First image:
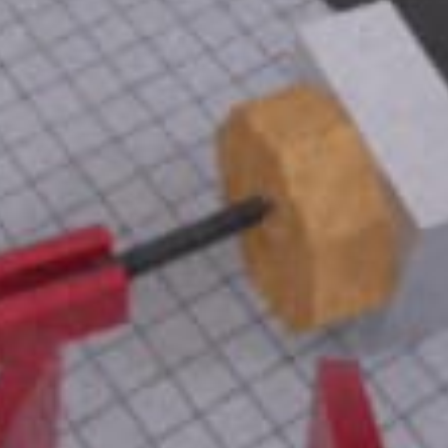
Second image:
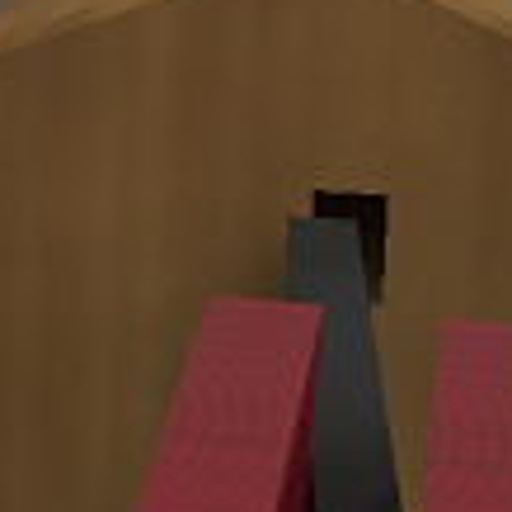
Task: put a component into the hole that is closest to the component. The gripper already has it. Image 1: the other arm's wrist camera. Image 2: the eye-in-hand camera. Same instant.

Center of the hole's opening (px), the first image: x=271, y=209
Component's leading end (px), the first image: x=261, y=208
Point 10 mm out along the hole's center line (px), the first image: x=236, y=220
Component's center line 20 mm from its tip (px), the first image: x=192, y=237
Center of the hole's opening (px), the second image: x=347, y=248
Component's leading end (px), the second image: x=318, y=269
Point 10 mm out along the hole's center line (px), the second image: x=340, y=291
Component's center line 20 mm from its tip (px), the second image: x=330, y=369
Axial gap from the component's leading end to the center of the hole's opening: 2.0 mm
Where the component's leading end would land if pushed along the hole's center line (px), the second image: x=320, y=260
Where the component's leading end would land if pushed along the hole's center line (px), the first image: x=268, y=206
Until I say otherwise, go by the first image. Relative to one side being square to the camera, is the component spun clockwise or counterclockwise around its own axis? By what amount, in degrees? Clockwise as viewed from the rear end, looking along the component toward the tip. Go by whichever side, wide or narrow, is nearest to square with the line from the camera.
Unclear from this view: somewhere between 19 degrees clockwise and 49 degrees counterclockwise. A closer look or another angle would help.
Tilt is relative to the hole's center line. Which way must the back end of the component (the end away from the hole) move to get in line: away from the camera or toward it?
Away from the camera
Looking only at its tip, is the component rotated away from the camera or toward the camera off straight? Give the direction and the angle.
Away from the camera, 2°
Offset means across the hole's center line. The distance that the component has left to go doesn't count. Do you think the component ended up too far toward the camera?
No
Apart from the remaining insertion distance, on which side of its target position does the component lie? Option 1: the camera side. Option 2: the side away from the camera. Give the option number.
2
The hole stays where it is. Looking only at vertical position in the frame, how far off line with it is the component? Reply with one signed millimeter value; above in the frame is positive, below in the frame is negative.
+1.1 mm
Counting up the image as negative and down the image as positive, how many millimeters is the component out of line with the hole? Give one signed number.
-1.1 mm
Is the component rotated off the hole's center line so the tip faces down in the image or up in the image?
Up
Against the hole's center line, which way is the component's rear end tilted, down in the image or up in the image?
Down
